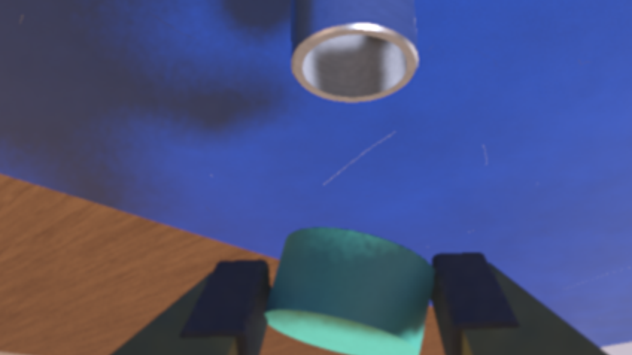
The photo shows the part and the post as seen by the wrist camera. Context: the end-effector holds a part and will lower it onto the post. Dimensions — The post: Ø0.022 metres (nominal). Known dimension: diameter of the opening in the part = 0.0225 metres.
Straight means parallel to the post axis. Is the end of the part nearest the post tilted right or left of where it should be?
right
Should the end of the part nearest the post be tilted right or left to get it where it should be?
left
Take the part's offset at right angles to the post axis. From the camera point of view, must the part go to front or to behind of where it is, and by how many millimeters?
To front, 4.8 mm
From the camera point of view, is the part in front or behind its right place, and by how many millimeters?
Behind, 4.8 mm
